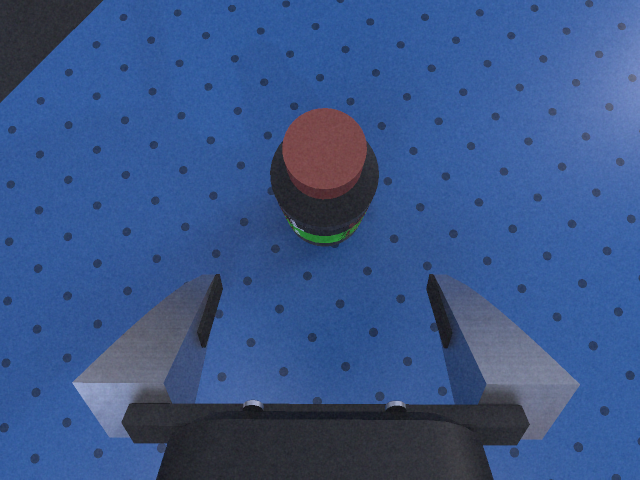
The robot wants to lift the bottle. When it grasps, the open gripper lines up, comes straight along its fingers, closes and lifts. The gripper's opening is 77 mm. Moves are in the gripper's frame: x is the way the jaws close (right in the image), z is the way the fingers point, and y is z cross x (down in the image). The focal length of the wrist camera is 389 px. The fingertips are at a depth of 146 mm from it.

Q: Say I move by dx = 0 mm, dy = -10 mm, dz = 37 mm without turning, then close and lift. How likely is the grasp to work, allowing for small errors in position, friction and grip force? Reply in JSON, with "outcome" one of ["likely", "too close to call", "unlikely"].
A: {"outcome": "likely"}

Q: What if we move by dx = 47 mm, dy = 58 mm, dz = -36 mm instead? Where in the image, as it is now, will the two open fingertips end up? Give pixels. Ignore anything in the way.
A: (345, 454) and (543, 455)

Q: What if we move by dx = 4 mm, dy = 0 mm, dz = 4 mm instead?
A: (233, 274) and (435, 274)
